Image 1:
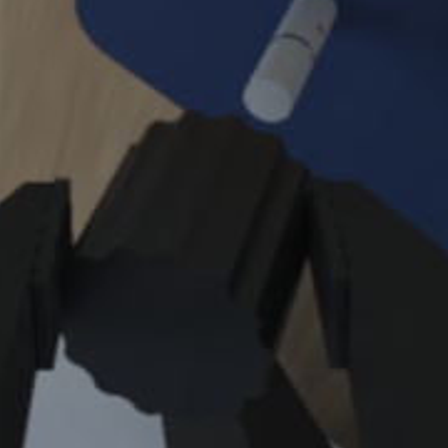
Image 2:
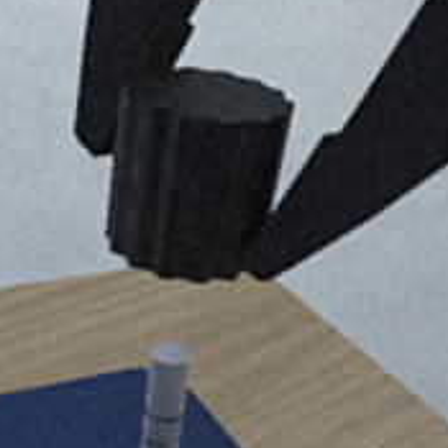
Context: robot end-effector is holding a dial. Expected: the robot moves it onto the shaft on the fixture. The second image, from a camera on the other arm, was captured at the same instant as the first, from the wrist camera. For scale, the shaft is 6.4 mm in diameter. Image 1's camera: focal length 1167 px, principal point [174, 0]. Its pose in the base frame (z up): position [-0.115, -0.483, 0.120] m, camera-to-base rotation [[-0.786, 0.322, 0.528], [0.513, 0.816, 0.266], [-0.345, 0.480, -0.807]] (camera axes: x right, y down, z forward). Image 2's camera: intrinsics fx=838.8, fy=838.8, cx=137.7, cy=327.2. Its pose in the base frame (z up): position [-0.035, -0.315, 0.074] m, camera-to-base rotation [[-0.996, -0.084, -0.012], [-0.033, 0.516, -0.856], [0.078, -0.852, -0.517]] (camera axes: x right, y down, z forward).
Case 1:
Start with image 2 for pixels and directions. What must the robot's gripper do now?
Tilt the dial's back end 2° left, pivoting on its leading end. Then slide it straight on.
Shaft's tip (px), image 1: [267, 100]
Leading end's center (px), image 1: [220, 193]
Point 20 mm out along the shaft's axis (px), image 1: [218, 197]
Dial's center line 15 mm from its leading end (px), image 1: [181, 284]
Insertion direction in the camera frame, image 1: [0.34, -0.48, 0.81]
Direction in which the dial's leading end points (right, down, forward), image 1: [0.30, -0.49, 0.82]
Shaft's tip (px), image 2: [170, 353]
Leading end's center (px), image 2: [183, 244]
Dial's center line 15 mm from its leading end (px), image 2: [198, 147]
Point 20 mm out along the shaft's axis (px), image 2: [184, 240]
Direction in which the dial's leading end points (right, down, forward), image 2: [-0.11, 0.83, 0.54]
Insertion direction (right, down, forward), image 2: [-0.08, 0.85, 0.52]
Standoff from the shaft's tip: 19.3 mm
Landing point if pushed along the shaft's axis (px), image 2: [170, 353]
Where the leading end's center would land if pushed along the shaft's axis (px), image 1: [267, 100]
